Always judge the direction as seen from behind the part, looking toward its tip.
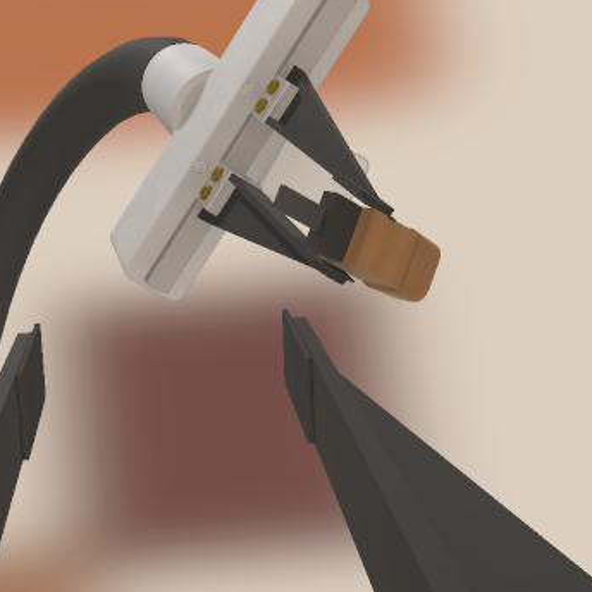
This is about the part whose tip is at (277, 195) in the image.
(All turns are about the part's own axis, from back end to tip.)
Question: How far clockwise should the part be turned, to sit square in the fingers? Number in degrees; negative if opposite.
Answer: -20
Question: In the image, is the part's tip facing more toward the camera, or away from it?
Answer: Toward
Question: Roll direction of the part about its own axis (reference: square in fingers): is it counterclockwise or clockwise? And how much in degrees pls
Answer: Clockwise, 20 degrees
